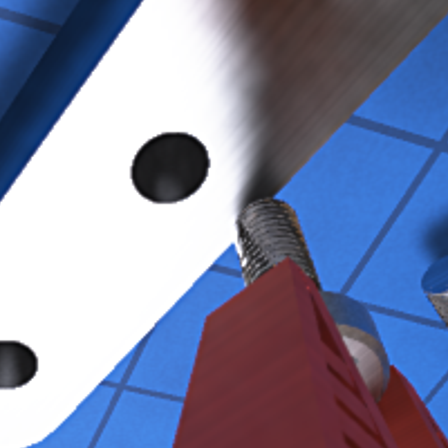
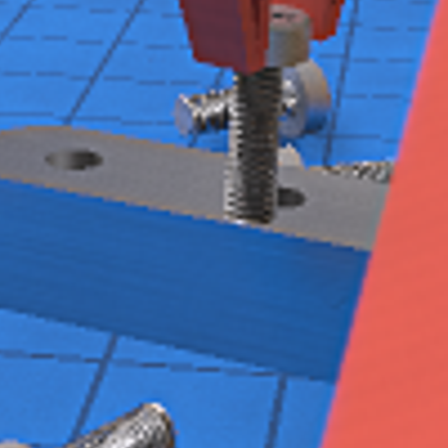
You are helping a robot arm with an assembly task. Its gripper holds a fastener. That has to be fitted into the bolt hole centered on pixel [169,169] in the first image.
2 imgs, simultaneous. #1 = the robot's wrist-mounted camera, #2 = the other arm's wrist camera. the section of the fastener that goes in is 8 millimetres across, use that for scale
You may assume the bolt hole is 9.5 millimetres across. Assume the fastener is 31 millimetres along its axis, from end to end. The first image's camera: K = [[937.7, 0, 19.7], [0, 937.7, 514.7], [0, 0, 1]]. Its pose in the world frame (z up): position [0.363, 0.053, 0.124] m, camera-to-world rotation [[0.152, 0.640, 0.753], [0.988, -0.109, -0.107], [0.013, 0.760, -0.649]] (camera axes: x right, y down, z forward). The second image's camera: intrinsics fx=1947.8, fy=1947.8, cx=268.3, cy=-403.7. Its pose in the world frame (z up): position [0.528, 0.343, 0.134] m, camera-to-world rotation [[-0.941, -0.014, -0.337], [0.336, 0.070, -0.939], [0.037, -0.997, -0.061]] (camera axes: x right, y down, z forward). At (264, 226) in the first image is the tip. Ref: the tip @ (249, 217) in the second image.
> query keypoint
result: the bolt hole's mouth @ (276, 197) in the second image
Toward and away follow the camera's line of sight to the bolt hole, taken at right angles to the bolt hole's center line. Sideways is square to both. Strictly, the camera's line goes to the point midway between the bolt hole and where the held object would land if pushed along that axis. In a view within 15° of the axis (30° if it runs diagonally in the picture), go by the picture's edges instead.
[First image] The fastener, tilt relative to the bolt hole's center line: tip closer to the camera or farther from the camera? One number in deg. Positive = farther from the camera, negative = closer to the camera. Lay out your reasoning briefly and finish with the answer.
Tip at (264, 226)
10 mm back along its center line: (278, 272)
If it were straight, that would be at (280, 274)
The difference has a component of 2.6 px closer to the camera
At about 6.94 px/mm, that's 2.6 / 6.94 = 0.4 mm
Its back end leans asin(0.4 / 10) = 2° that way, so its tip points farther from the camera
Final answer: 2

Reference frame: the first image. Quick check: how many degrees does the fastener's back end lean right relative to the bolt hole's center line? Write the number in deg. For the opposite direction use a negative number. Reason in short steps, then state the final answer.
Tip at (264, 226)
10 mm back along its center line: (278, 272)
If it were straight, that would be at (280, 274)
The difference has a component of 1.6 px left
At about 9.15 px/mm, that's 1.6 / 9.15 = 0.2 mm
Its back end leans asin(0.2 / 10) = 1° that way, so its tip points right
Final answer: -1

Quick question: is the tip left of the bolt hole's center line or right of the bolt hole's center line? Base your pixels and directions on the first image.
Right

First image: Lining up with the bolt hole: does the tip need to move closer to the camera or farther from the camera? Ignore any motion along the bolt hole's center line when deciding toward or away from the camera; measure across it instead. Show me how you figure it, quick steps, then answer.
The first image: tip at (264, 226), bolt hole at (169, 169)
The second image: tip at (249, 217), bolt hole at (276, 197)
Let g be the gap along the axis, d the offset away from the first image's camera, and s the offset to the right in the first image
s ≈ 8.8 mm
In the first image it looks 9.6 mm out along the axis: 0.51 g + 0.86 d - 0.06 s = 9.6
In the second image it looks -2.9 mm out along the axis: 0.94 g - 0.2 d - 0.29 s = -2.9
Solving: g = 1.9 mm, d = 10.7 mm
Final answer: Closer
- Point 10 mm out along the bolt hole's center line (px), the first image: (180, 215)
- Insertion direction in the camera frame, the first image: [-0.01, -0.76, 0.65]
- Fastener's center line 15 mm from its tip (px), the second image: (255, 118)
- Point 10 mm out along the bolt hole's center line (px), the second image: (278, 135)
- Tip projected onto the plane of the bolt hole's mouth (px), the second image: (249, 229)
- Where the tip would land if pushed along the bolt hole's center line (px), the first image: (262, 217)
